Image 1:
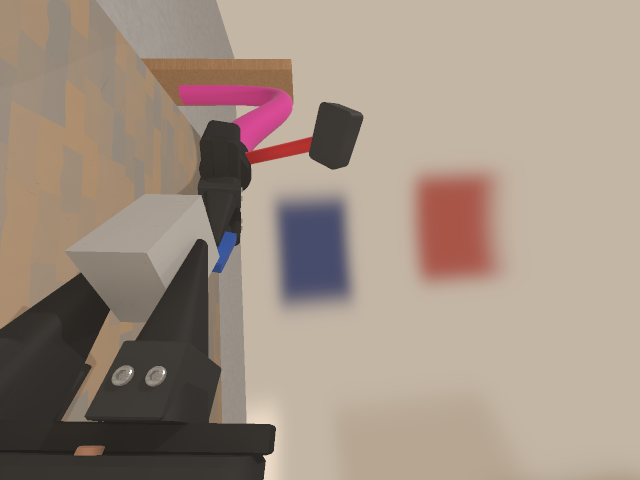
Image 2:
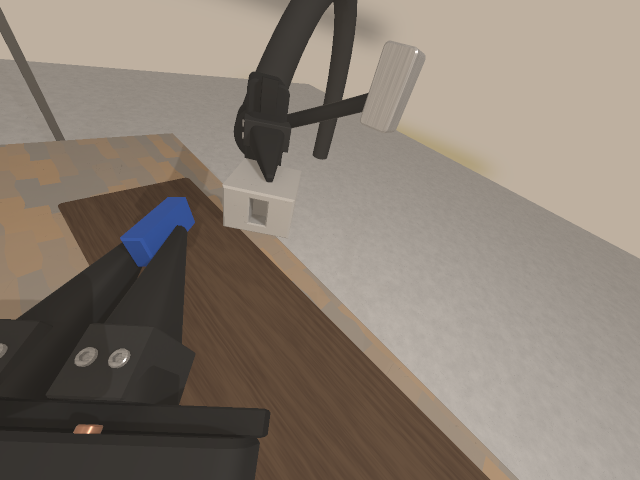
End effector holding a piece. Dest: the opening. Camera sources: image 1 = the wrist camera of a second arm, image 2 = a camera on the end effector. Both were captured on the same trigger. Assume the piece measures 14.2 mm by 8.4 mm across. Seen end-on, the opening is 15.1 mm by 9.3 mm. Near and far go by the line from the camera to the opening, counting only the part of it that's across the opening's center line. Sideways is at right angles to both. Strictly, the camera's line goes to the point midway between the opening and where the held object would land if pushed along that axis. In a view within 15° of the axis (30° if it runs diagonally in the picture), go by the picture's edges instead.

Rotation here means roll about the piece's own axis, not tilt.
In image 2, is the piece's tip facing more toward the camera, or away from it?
Away
